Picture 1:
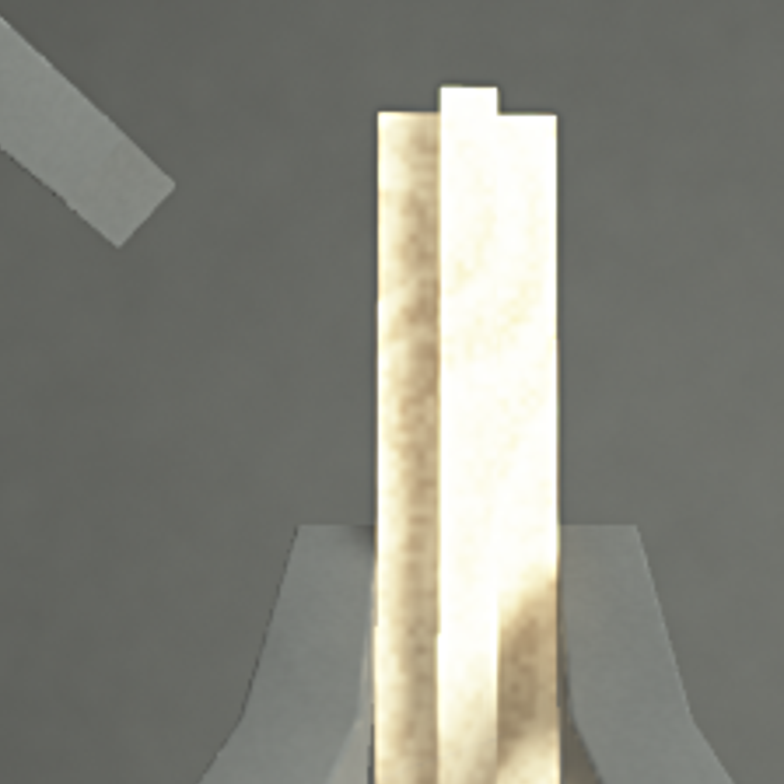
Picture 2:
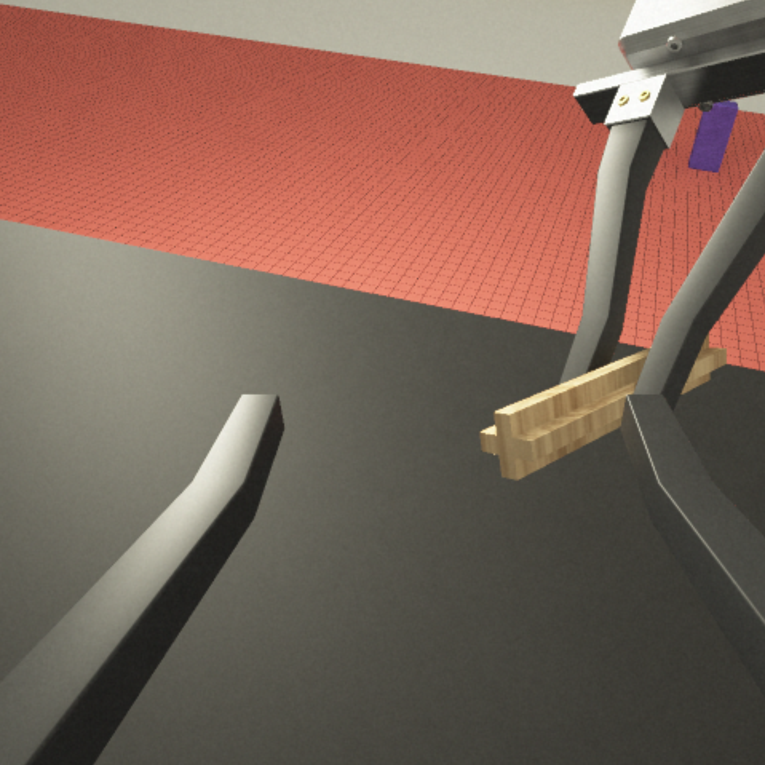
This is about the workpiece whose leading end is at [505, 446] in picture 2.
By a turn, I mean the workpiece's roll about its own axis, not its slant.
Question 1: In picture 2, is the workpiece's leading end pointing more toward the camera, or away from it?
Toward

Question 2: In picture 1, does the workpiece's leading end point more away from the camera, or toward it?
Away

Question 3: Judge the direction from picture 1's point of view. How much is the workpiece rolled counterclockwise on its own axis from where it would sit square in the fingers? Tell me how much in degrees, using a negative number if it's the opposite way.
-2
